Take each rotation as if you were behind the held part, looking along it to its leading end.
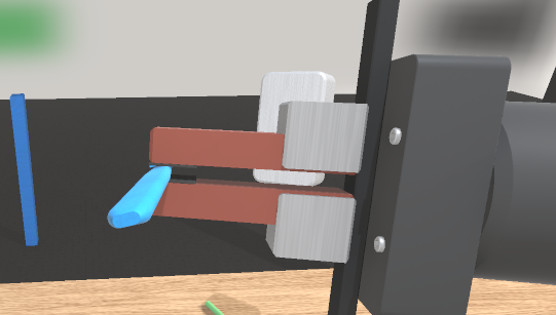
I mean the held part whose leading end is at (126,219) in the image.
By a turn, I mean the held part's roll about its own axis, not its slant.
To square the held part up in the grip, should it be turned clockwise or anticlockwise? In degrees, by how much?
anticlockwise, 17.6°
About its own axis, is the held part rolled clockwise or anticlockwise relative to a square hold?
clockwise
